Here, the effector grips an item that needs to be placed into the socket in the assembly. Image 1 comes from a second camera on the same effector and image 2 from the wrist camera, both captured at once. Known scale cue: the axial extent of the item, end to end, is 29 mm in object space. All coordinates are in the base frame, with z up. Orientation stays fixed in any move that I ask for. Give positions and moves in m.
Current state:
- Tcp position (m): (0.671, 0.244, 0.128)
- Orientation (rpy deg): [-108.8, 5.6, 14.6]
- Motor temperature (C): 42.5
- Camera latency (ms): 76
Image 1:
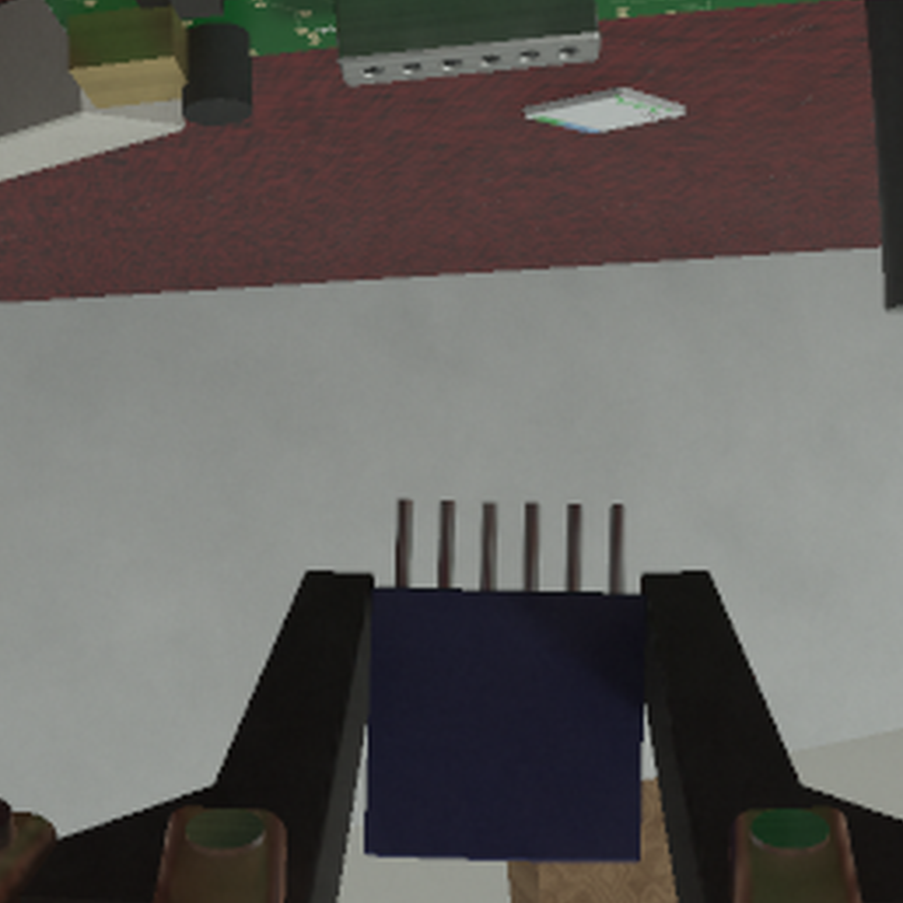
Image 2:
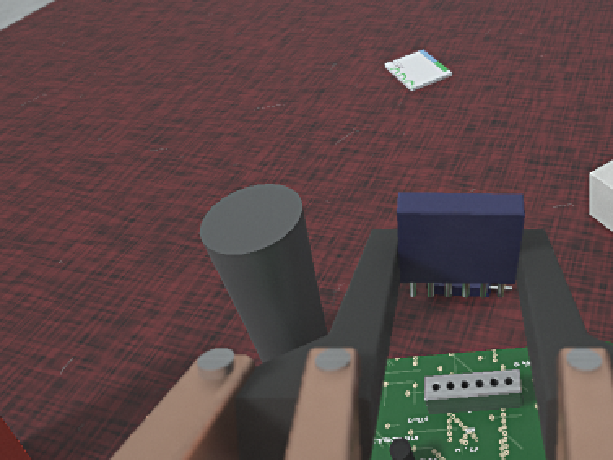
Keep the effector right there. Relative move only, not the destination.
(0.000, 0.000, 0.000)
